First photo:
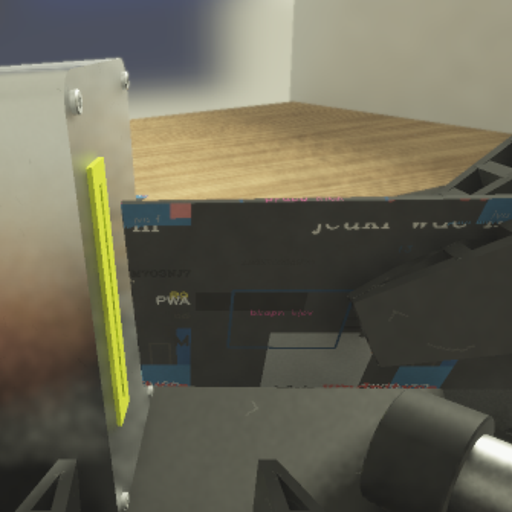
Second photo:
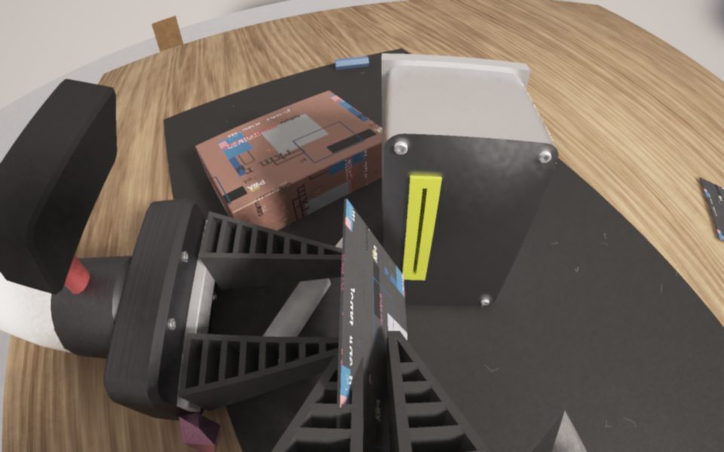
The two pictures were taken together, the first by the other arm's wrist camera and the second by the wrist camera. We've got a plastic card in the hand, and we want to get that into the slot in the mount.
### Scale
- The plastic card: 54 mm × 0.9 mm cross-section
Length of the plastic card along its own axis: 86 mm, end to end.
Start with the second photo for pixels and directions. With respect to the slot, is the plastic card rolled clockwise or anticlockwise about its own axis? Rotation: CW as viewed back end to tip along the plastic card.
anticlockwise

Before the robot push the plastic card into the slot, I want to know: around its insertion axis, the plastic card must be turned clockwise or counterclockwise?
Clockwise

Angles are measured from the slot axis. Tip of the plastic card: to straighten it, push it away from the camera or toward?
Away

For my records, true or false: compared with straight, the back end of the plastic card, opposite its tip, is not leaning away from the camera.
False
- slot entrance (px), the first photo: (113, 302)
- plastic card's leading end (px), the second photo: (377, 242)
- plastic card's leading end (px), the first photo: (133, 311)

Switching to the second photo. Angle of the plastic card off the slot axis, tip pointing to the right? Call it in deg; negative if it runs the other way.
-4

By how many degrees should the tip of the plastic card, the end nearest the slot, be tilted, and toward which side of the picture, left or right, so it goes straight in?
4° to the right

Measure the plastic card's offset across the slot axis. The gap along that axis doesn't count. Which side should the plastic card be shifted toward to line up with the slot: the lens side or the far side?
the far side

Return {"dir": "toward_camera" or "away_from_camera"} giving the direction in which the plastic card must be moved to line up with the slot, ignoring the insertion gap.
{"dir": "away_from_camera"}
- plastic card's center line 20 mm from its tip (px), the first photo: (235, 311)
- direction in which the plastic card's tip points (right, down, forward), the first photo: [-1.00, 0.00, 0.07]
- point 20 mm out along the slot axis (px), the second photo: (420, 278)
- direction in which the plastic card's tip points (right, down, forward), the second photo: [0.00, -0.79, 0.61]
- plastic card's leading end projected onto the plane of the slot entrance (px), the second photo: (378, 226)

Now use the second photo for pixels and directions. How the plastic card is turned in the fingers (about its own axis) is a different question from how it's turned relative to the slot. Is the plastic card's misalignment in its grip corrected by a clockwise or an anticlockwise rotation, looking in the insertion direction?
Clockwise

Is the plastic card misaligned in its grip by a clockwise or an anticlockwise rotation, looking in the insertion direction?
Anticlockwise
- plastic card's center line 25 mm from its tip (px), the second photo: (379, 300)
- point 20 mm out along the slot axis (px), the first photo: (200, 301)
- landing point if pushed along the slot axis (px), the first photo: (94, 311)
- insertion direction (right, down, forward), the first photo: [-0.99, 0.00, 0.15]
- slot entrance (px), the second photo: (419, 237)
